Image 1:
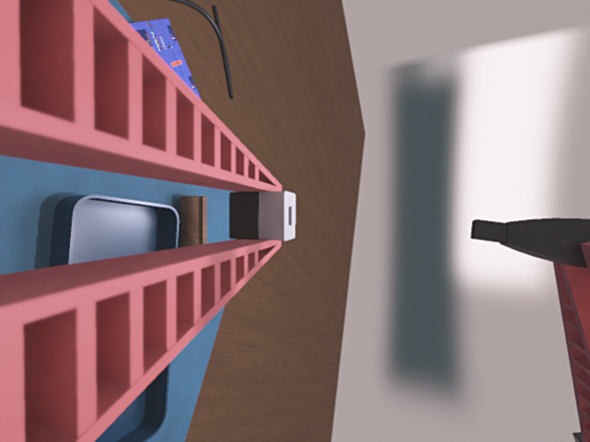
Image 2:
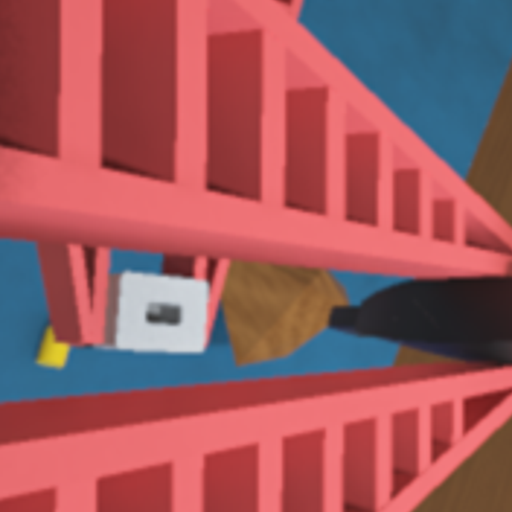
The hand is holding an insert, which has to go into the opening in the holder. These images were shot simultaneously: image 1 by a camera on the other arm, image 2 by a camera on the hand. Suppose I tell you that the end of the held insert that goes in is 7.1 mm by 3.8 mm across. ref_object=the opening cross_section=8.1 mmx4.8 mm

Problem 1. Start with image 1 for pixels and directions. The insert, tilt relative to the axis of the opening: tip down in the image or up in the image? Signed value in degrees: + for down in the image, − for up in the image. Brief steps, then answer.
Tip at (473, 229)
30 mm back along its center line: (574, 242)
If it were straight, that would be at (575, 230)
The difference has a component of 11.5 px down in the image
At about 3.01 px/mm, that's 11.5 / 3.01 = 3.8 mm
Its tail end leans asin(3.8 / 30) = 7° that way, so its tip points up in the image
So: -7

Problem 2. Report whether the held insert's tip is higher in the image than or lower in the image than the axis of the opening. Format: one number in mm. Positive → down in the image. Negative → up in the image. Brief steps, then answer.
Tip at (473, 229), opening at (290, 215)
Gap along the axis ≈ 67.8 mm
Pushed straight in, it lands at (291, 225)
Its miss has a component of 9.8 px down in the image
Scale that way ≈ 2.38 px/mm
Offset = 9.8 / 2.38 = 4.1 mm
So: 4.1

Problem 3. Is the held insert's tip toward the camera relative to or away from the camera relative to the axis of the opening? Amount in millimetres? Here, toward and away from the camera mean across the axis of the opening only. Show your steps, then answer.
Image 1: tip at (473, 229), opening at (290, 215)
Image 2: tip at (346, 321), opening at (164, 313)
Let g be the gap along the axis, d the offset away from image 1's camera, and s the offset downward in image 1
s ≈ 4.1 mm
In image 1 it looks 65.6 mm out along the axis: 0.96 g + 0.28 d - 0.01 s = 65.6
In image 2 it looks 1.3 mm across the axis (down is positive): 1.0 d - 0.1 s = 1.3
Solving: g = 67.9 mm, d = 1.7 mm
So: 1.7 mm away

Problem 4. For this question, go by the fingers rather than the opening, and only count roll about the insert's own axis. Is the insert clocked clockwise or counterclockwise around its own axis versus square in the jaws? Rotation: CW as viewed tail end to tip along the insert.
clockwise

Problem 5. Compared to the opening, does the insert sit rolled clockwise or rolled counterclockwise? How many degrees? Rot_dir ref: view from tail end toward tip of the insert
11 deg clockwise

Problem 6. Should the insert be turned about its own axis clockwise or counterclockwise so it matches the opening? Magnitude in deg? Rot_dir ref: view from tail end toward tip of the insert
11 deg counterclockwise

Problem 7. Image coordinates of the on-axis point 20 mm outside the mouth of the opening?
(338, 216)

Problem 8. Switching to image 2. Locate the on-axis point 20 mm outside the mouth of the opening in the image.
(214, 313)

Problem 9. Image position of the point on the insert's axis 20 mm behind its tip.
(415, 322)

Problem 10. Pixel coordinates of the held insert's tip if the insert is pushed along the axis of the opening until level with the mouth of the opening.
(145, 319)

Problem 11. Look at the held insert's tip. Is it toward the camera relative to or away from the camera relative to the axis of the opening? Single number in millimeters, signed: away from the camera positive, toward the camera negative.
-4.2

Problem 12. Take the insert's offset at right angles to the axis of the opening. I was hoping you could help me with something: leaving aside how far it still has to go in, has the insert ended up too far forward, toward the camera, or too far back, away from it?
forward
